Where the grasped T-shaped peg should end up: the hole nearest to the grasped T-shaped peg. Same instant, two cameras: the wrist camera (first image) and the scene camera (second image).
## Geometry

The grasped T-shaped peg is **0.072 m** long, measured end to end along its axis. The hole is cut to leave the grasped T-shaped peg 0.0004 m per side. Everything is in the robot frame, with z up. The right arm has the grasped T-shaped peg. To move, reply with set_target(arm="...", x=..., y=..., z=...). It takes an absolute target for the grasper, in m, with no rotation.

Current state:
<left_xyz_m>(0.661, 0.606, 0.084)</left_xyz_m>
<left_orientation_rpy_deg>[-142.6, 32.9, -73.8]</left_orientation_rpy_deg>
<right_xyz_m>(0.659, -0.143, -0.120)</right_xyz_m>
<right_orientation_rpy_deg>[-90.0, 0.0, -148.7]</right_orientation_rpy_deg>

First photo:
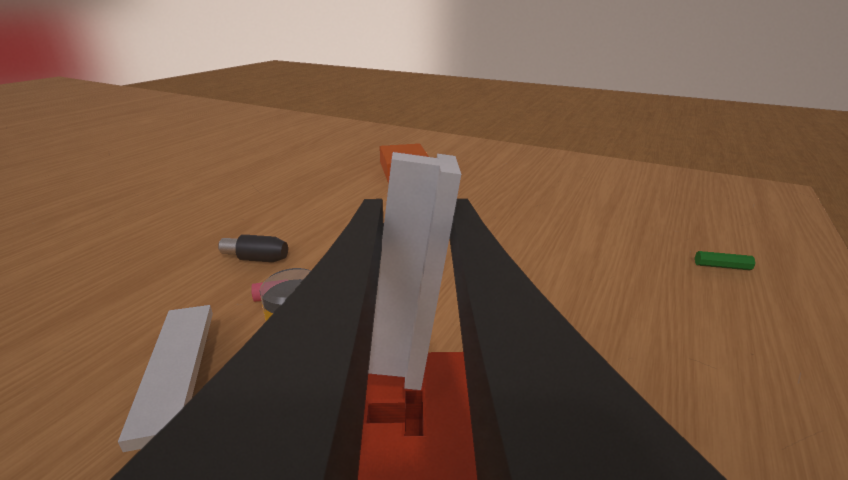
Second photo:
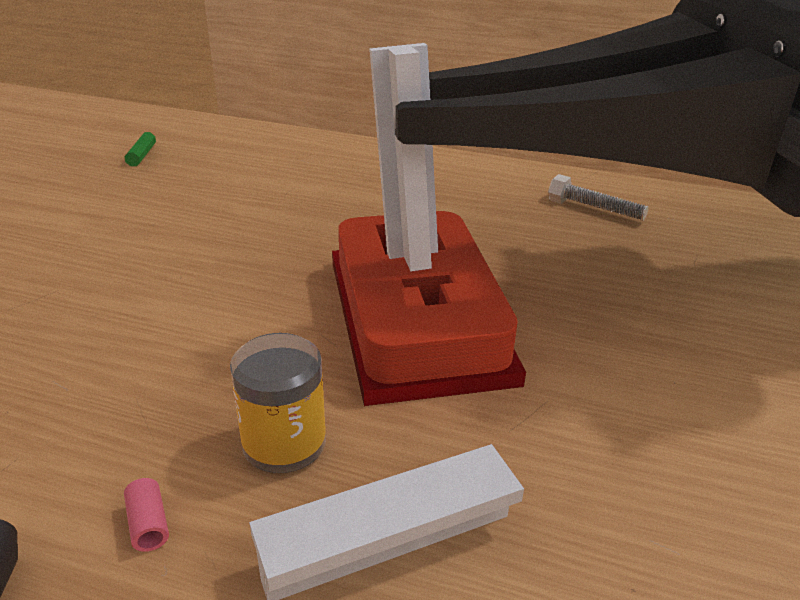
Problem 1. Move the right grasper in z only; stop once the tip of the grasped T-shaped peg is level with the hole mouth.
set_target(arm="right", x=0.659, y=-0.143, z=-0.133)
